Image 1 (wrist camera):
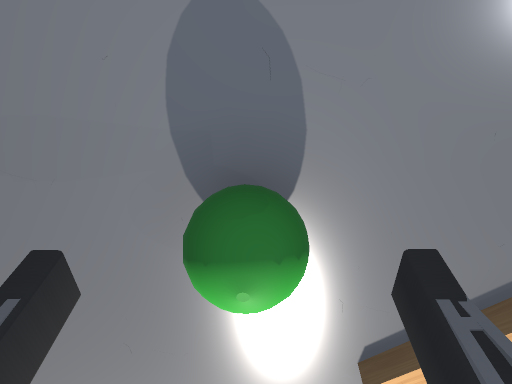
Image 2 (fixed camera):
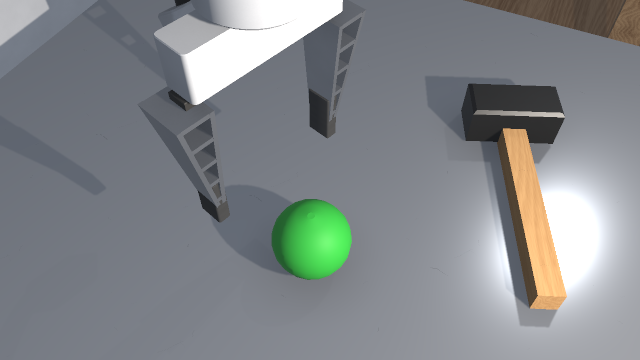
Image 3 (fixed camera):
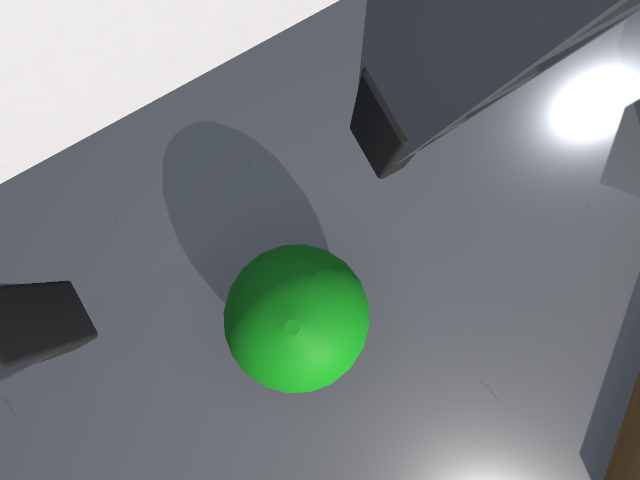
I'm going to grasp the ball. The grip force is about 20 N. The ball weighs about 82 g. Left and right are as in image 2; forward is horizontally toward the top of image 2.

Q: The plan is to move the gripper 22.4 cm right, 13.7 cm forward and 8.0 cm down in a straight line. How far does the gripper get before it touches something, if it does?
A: About 16.5 cm
